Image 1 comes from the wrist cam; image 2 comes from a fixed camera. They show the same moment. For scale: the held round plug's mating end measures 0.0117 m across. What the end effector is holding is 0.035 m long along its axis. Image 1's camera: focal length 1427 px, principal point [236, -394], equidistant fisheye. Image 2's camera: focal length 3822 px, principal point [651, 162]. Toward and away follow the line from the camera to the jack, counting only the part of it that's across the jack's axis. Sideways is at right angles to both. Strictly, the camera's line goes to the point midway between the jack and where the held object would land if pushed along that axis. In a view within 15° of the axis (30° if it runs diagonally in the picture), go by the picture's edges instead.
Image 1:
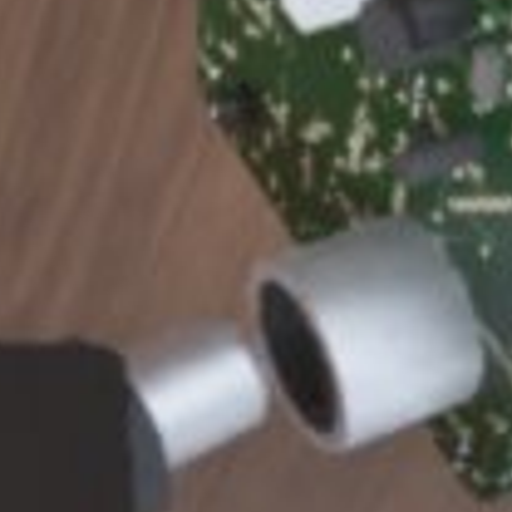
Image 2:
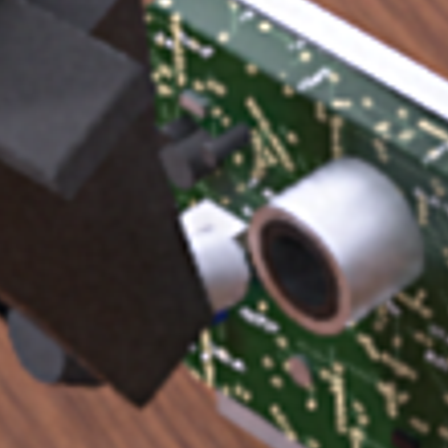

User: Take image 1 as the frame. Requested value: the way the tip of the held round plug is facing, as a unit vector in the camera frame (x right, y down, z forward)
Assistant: [0.81, -0.18, 0.55]
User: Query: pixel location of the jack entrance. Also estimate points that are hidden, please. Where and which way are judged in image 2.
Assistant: [299, 270]
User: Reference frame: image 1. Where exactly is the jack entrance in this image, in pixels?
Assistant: [296, 357]
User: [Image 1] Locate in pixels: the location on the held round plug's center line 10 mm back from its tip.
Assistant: [151, 408]
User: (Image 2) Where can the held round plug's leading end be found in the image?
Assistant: [229, 261]
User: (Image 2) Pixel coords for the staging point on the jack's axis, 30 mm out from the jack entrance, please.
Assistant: [145, 373]
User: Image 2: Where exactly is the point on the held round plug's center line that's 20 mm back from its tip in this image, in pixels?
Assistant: [121, 306]
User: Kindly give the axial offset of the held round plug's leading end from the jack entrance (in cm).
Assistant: 0.7 cm
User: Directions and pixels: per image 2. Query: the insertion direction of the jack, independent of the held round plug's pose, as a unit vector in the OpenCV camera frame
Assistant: [0.67, -0.47, 0.58]
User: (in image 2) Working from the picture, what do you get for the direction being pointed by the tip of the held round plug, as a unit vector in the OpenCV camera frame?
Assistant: [0.69, -0.30, 0.66]
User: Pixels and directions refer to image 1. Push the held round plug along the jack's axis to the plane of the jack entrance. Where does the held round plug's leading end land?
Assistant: [312, 337]
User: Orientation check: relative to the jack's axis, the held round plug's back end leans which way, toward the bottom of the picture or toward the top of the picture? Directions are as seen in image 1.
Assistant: Down
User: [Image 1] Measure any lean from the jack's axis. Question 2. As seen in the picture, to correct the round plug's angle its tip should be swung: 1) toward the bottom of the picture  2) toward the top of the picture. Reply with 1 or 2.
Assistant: 1
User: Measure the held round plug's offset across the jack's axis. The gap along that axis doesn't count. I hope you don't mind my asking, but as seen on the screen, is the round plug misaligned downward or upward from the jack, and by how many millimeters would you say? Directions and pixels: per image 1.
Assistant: Upward, 1 mm
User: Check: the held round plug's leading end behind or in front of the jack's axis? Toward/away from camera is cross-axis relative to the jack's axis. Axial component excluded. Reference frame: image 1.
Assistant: In front
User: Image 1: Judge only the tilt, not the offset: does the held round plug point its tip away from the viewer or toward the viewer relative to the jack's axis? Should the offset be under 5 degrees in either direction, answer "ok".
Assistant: Away
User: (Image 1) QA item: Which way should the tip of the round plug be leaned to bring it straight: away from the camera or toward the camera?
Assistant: The tip should be leaned 7° toward the camera.
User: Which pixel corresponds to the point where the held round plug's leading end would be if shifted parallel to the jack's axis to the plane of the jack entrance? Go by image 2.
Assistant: [266, 237]
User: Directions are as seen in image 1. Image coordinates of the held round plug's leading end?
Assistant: [242, 362]
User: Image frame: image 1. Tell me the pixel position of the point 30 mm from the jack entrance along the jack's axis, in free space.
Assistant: [7, 452]
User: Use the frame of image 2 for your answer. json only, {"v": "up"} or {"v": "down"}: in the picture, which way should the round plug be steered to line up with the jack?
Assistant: {"v": "down"}
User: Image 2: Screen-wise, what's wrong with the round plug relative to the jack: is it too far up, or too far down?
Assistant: It's too far up on the screen.
